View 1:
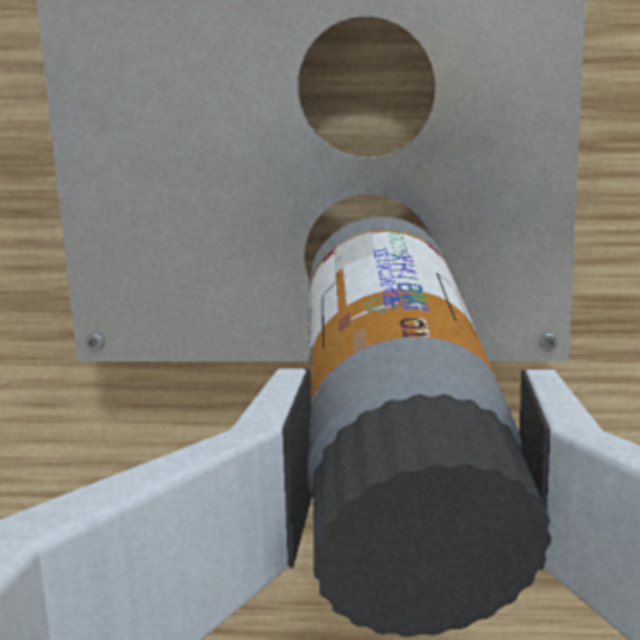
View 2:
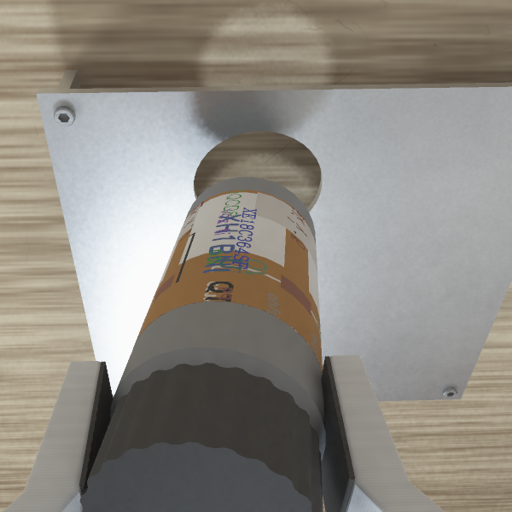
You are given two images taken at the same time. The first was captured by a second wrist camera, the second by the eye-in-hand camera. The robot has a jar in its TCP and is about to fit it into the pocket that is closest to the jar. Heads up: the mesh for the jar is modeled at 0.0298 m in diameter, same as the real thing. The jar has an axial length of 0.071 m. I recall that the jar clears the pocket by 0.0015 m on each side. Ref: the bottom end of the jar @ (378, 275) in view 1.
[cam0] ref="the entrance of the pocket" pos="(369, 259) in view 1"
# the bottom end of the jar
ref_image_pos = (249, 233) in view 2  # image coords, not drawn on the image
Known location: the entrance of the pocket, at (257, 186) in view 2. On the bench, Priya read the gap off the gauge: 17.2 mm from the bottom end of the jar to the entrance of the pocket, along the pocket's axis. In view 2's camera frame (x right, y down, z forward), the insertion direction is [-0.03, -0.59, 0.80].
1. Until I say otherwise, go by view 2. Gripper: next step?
Tilt the jar's back end 7.0 deg to the right and 13.5 deg further from the camera, pivoting on its leading end. Move the jar 3.2 mm to the right. Then slide it straight in.

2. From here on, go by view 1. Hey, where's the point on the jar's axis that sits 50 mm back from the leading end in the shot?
(409, 431)

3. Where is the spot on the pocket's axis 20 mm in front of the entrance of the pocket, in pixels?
(362, 280)

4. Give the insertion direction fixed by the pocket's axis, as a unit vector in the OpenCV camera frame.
[0.01, -0.19, 0.98]

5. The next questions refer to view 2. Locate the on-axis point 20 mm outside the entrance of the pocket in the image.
(264, 239)

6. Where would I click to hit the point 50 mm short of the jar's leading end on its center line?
(222, 394)

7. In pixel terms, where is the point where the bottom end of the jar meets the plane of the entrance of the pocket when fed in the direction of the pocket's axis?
(245, 188)

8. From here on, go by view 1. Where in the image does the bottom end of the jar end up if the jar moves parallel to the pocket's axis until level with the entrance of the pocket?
(382, 257)
